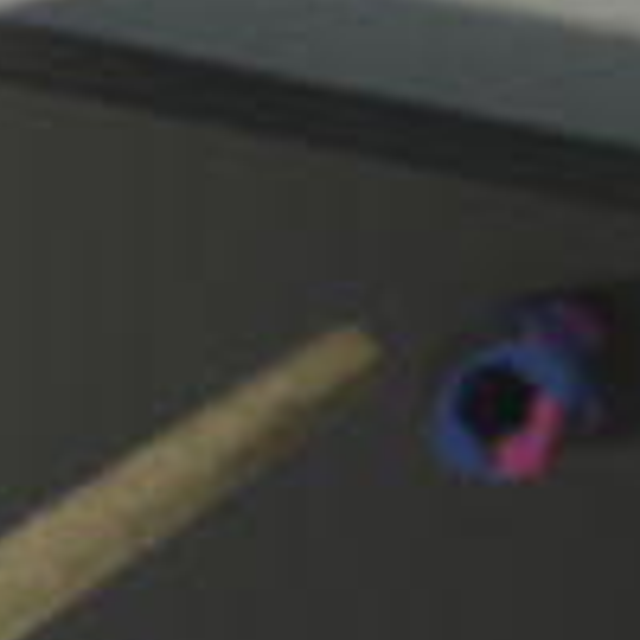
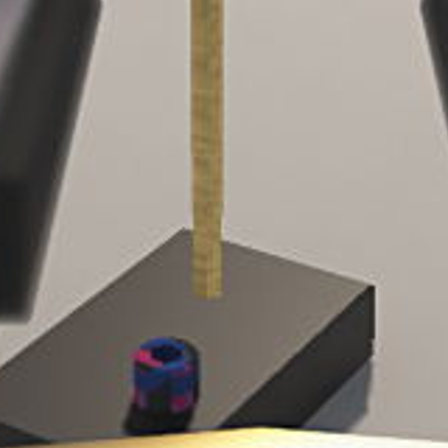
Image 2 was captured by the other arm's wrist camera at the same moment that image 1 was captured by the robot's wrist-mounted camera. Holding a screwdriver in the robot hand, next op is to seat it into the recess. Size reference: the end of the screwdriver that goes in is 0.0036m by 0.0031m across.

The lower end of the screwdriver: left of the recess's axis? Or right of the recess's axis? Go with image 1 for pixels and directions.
Left

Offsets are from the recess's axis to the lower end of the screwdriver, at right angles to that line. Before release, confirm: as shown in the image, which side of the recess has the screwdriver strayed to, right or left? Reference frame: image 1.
Left
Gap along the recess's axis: 5 mm
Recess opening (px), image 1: [495, 402]
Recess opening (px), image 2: [166, 353]
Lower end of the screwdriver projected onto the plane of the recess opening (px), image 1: [383, 335]
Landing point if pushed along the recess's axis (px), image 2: [207, 334]

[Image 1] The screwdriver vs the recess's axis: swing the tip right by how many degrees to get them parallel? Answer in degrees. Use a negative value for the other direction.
-1
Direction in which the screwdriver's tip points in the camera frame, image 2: [-0.01, 0.96, 0.29]
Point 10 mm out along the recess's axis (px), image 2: [165, 274]
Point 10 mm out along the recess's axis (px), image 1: [427, 456]
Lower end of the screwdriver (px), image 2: [207, 293]
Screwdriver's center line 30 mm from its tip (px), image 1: [85, 537]
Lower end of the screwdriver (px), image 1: [345, 362]
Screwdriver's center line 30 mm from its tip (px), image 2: [206, 48]

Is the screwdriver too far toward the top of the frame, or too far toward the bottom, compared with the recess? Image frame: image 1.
Too far toward the top

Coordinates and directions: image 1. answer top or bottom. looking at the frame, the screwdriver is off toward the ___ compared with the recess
top

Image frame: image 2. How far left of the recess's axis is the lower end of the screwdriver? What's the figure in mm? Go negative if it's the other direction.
-5
